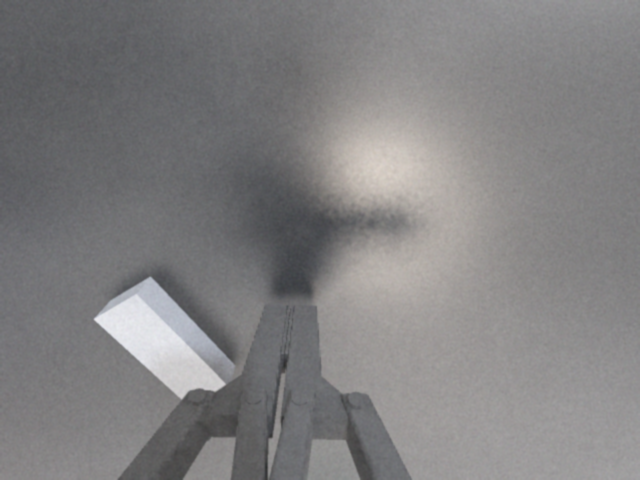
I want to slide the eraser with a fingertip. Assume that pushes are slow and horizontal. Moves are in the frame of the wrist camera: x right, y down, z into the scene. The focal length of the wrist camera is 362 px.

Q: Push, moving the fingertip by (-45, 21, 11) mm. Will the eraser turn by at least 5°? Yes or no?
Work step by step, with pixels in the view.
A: The push goes from (291, 314) to (186, 360).
In the view, it goes mostly left.
The center of mass is at (170, 344).
The push's line passes below the center of mass.
Pushing left, below the center of mass, turns it clockwise.
Answer: Yes

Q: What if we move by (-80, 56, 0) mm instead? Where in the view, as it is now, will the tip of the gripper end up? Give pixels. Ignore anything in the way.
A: (83, 458)

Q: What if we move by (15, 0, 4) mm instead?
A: (328, 312)

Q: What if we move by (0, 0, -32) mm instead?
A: (282, 336)

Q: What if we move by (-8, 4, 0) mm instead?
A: (269, 325)
